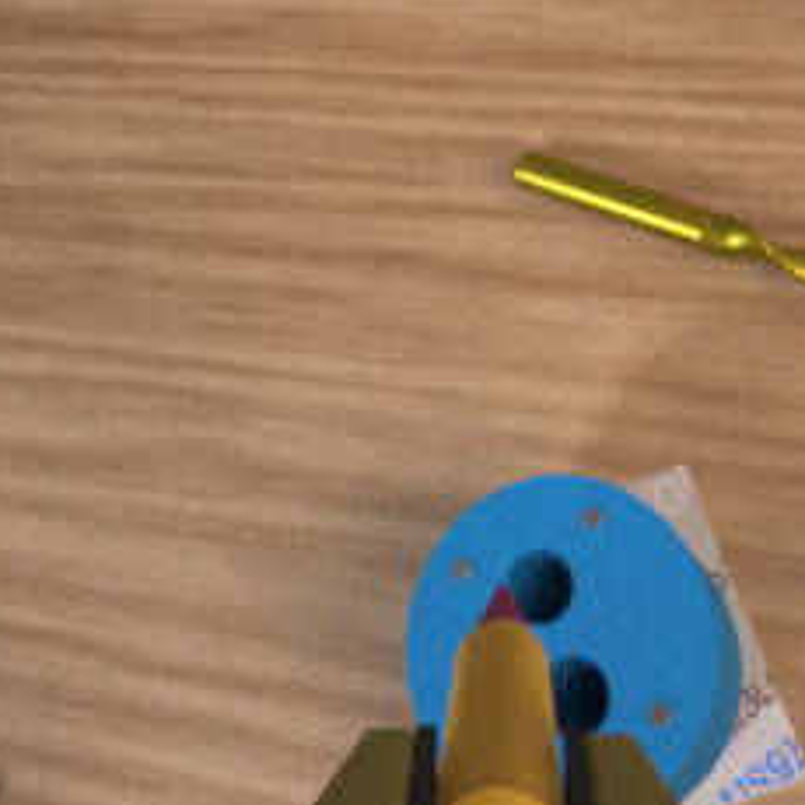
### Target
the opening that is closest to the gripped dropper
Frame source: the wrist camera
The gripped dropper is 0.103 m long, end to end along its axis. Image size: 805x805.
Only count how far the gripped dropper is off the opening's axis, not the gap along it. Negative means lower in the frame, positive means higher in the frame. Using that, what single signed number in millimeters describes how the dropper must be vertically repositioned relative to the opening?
+3.8 mm
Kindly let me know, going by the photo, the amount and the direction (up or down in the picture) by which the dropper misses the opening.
Down, 3.8 mm
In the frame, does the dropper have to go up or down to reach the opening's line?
It has to go up in the frame.
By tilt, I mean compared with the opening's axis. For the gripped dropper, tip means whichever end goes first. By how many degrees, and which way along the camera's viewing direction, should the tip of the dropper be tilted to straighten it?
23° toward the camera
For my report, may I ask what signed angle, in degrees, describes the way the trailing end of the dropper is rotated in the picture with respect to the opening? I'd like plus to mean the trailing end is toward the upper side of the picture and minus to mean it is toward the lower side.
-11°
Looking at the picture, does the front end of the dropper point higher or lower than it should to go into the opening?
higher
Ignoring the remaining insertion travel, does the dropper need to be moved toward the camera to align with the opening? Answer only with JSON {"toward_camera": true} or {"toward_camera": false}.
{"toward_camera": false}
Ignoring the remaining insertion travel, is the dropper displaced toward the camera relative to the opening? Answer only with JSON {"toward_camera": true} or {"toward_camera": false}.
{"toward_camera": true}
